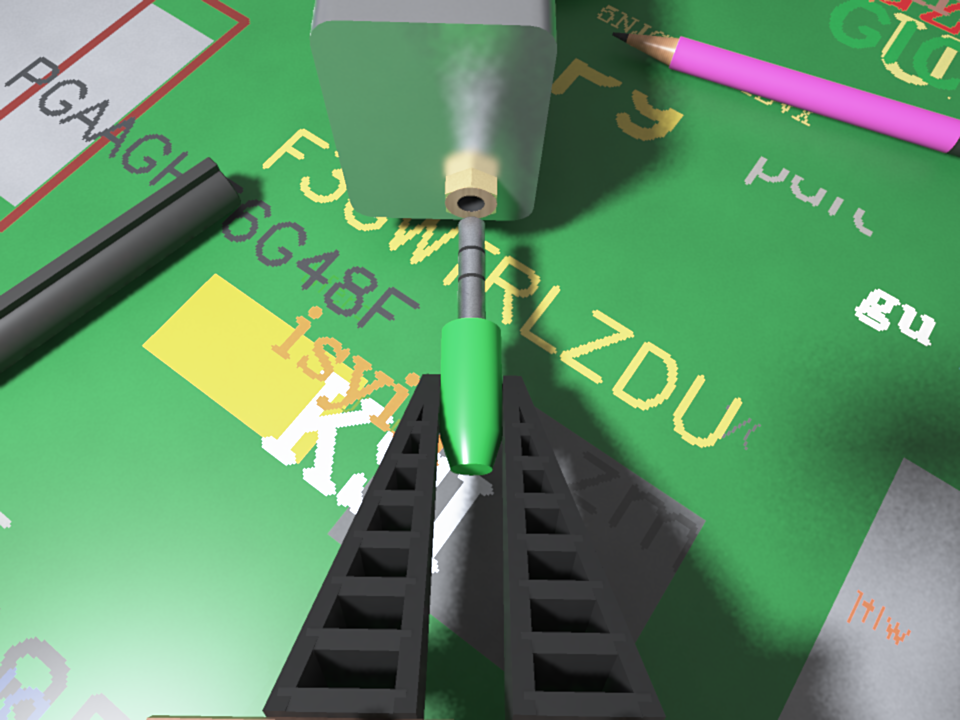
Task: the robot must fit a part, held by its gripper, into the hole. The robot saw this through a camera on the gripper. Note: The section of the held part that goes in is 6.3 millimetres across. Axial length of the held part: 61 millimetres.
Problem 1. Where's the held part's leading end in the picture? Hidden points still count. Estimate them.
(471, 221)
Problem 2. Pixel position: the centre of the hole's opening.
(470, 203)
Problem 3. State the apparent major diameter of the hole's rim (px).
28 px
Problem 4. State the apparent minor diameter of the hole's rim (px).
17 px
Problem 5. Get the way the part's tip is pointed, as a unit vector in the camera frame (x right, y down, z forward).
[0.00, -0.90, 0.43]
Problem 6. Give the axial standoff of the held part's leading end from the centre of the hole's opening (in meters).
0.0031 m
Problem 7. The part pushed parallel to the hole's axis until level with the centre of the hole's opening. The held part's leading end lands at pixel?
(472, 211)
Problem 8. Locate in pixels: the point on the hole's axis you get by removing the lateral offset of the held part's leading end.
(470, 214)
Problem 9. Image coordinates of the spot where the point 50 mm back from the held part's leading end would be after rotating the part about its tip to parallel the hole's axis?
(467, 420)
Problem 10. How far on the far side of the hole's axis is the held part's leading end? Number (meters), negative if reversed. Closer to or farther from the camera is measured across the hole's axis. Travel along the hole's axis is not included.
0.0031
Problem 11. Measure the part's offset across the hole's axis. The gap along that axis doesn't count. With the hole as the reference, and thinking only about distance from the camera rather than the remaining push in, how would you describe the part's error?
Further from the camera than the target
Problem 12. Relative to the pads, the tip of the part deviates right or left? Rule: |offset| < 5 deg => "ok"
ok
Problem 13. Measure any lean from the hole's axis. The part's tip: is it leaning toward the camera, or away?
away
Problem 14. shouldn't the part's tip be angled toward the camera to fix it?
yes
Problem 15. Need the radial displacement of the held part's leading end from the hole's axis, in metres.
0.0031 m
